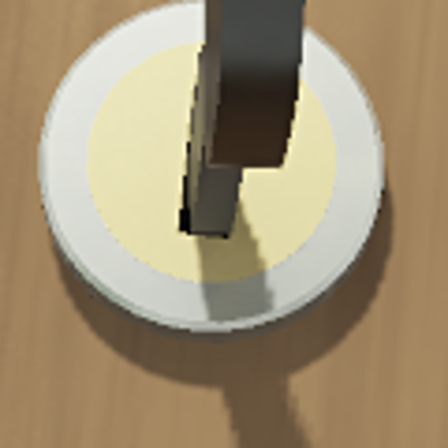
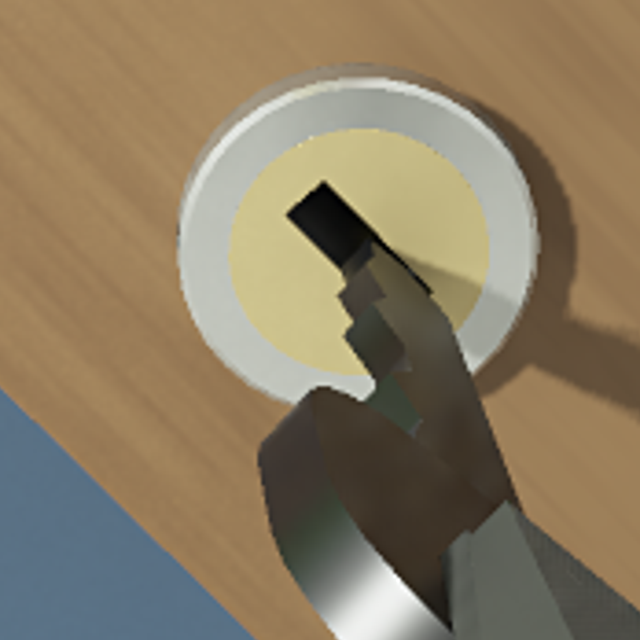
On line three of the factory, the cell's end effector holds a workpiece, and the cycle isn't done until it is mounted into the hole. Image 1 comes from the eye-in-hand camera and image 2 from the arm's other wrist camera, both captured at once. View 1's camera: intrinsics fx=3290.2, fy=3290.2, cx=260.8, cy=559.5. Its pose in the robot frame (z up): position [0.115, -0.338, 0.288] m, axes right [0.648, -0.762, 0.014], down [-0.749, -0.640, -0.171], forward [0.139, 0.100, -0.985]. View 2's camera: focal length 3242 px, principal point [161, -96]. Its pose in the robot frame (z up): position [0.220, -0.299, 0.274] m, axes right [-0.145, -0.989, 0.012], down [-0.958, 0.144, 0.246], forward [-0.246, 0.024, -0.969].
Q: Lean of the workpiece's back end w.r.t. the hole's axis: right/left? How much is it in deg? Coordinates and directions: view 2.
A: 2° right
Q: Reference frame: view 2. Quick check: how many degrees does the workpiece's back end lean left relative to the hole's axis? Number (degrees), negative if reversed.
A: -2
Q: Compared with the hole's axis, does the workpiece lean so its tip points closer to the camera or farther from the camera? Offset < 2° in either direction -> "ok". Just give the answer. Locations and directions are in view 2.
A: ok
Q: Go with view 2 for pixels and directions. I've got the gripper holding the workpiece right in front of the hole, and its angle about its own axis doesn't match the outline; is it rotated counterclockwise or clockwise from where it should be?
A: It's rotated 6° counterclockwise from where it should be.
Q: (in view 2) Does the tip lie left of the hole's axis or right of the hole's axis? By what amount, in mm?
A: 0 mm
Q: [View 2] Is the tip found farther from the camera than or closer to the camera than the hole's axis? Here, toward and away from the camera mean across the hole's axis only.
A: Farther
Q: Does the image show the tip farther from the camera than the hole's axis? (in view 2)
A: Yes
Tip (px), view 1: [209, 176]
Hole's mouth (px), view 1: [211, 161]
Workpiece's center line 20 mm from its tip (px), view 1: [225, 68]
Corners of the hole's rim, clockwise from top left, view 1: [193, 83], [245, 89], [229, 238], [177, 233]
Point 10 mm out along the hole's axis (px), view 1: [211, 107]
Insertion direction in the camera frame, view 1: [-0.01, 0.17, 0.99]
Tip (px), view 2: [371, 267]
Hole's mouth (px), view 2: [359, 252]
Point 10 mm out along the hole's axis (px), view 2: [372, 320]
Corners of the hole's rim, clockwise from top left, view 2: [284, 214], [324, 178], [433, 291], [393, 326]
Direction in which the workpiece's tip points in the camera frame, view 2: [-0.05, -0.22, 0.97]
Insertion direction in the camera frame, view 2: [-0.01, -0.25, 0.97]
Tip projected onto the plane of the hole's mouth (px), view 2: [371, 265]
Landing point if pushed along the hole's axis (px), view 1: [209, 177]
